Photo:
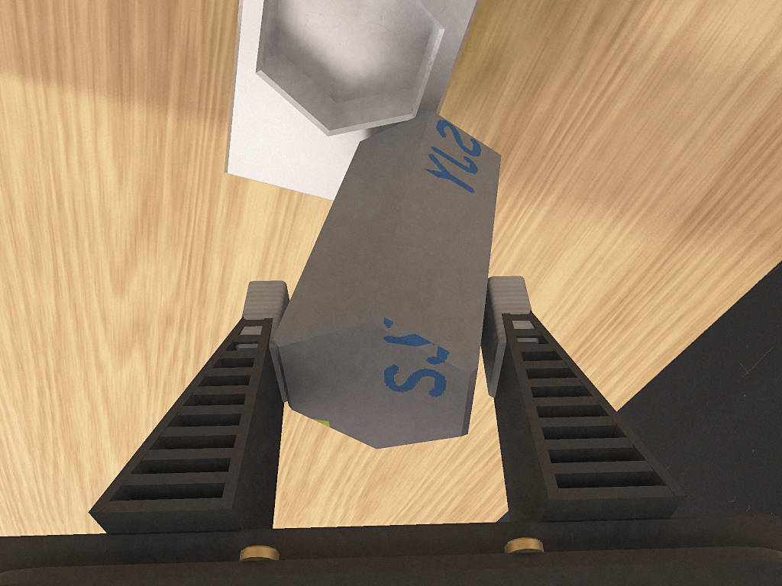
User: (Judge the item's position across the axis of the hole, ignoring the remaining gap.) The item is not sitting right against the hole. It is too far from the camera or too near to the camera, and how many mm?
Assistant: Too far from the camera, by 28.6 mm.
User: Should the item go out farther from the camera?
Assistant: No
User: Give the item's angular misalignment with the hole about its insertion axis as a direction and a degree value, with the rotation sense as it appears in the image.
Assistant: anticlockwise 16 deg
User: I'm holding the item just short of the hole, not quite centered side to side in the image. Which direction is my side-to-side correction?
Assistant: Leftward.
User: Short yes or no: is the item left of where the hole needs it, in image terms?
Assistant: No
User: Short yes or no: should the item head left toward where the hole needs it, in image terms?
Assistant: Yes
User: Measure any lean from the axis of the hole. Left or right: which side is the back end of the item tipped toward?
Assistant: Left
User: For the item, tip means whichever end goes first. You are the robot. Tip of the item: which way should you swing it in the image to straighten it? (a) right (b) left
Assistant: b
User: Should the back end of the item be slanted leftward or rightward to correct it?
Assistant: It should be slanted rightward.
